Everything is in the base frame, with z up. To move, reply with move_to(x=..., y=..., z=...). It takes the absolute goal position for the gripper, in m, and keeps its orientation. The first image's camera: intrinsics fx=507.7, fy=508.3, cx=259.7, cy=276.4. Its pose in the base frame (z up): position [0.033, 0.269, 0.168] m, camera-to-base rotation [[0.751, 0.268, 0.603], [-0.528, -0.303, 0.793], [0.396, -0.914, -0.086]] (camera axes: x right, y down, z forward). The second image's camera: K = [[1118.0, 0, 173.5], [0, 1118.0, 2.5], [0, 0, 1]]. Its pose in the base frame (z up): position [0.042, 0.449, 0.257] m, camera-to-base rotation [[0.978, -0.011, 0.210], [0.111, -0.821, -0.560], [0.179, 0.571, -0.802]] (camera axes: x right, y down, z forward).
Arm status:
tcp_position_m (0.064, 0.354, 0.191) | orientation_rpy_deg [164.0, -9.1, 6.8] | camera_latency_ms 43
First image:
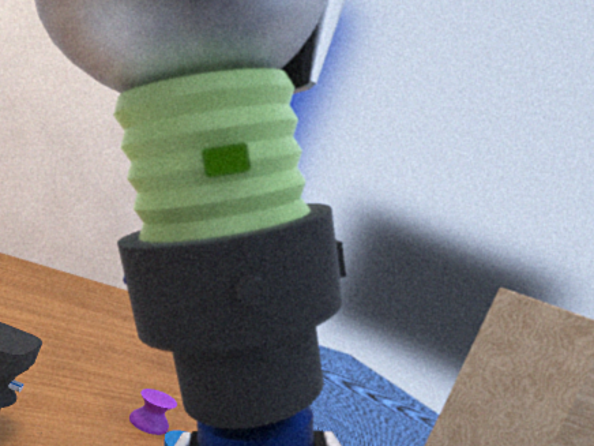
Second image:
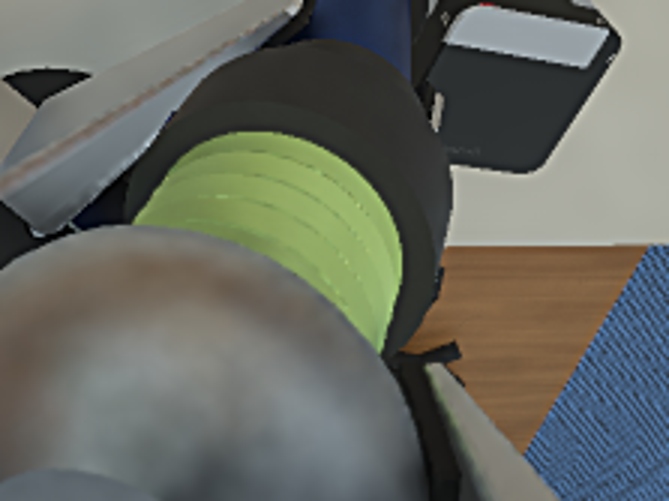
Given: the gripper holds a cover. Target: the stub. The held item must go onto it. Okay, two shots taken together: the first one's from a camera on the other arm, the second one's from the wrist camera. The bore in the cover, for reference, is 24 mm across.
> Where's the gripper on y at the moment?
0.354

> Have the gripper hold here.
move_to(x=0.064, y=0.354, z=0.191)

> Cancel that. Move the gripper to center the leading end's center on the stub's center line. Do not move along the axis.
move_to(x=0.064, y=0.354, z=0.191)
